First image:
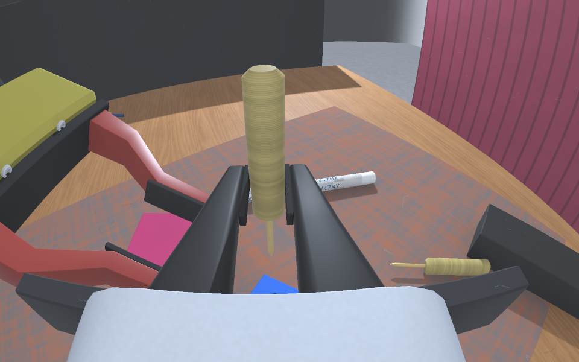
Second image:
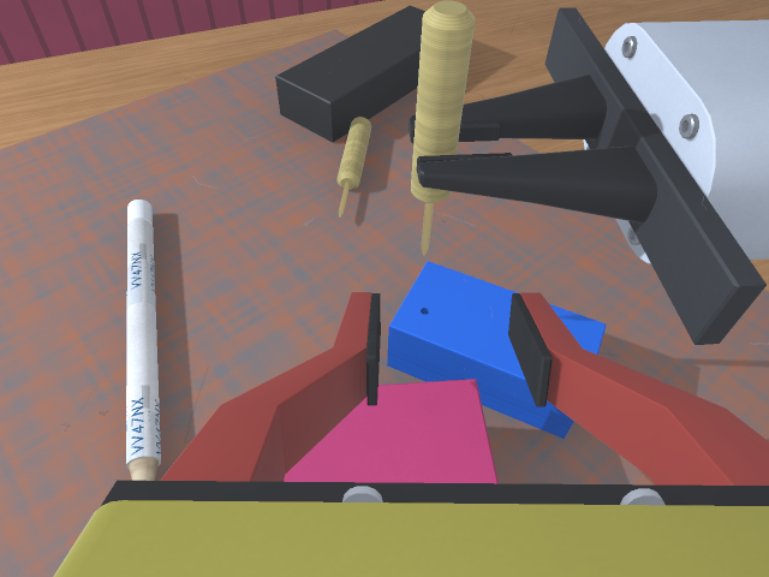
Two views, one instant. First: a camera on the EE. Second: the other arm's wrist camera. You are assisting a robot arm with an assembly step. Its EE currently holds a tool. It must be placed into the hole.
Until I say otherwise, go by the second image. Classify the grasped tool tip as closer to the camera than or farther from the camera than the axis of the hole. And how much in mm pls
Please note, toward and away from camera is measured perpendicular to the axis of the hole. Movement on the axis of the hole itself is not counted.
1.1 mm closer

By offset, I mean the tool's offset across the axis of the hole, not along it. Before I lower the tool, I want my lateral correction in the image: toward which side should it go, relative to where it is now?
The right.
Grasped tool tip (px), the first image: (271, 256)
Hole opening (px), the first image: (274, 295)
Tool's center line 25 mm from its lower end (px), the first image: (268, 209)
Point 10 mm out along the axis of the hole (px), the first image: (274, 284)
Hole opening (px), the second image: (424, 311)
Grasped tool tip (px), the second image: (423, 255)
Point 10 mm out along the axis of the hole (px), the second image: (427, 291)
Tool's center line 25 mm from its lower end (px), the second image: (430, 188)
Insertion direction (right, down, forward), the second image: [-0.02, 0.65, 0.76]
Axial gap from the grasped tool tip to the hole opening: 27.1 mm
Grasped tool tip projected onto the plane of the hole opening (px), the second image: (417, 312)
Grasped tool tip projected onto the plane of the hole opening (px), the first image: (273, 291)

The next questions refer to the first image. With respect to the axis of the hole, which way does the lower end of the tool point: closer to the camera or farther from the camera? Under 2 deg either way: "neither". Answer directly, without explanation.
neither
